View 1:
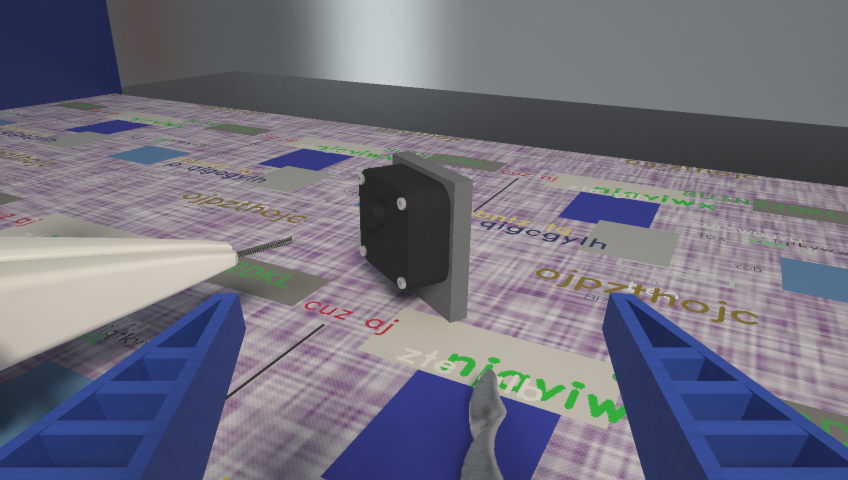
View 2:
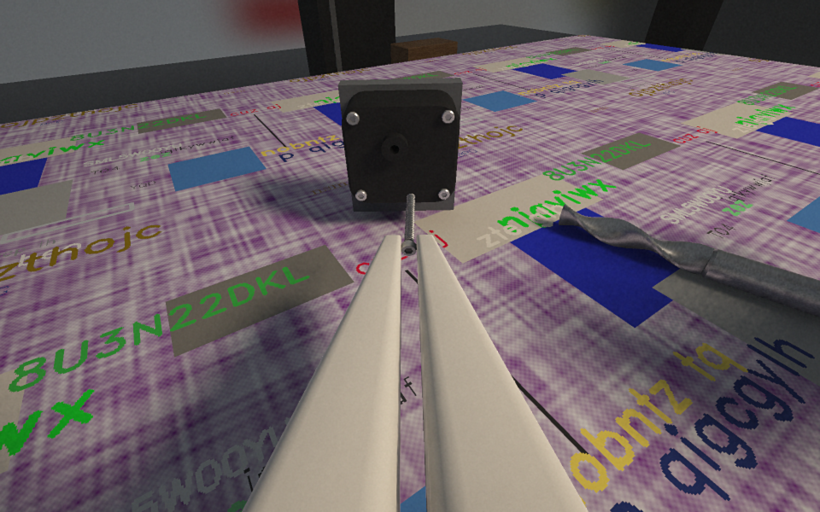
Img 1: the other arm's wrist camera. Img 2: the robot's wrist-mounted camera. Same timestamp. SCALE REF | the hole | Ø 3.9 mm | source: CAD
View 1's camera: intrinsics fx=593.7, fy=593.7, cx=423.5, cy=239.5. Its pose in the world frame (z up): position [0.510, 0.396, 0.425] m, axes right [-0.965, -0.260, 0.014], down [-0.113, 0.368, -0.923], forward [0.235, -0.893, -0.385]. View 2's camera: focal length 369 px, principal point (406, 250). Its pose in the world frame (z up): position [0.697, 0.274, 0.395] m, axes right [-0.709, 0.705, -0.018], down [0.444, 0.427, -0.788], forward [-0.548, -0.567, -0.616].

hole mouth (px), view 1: (370, 216)
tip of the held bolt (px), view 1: (292, 239)
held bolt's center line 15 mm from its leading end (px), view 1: (255, 249)
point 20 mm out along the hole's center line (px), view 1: (327, 224)
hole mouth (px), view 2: (394, 149)
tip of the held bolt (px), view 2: (410, 196)
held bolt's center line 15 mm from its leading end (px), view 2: (409, 224)
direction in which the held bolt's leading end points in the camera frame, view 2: [0.03, -0.69, 0.72]
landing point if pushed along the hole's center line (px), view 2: (409, 152)
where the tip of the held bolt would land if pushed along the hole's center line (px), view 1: (376, 223)
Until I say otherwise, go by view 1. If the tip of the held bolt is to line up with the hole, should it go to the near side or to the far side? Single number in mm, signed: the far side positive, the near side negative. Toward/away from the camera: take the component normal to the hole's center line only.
5.3
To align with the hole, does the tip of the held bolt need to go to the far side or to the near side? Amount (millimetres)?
5.3 mm to the far side
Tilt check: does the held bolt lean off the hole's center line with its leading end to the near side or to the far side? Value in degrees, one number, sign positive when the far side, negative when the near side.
-4
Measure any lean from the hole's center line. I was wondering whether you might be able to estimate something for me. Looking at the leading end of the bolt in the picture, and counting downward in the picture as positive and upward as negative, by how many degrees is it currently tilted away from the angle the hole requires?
-5°
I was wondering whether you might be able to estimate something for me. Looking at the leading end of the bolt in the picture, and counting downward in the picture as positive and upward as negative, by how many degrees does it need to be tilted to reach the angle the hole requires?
+5°
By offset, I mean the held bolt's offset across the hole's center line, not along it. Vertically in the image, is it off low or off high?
Low
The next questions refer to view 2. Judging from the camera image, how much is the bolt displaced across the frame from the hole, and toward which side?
6.4 mm toward the right
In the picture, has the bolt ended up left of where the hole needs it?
No
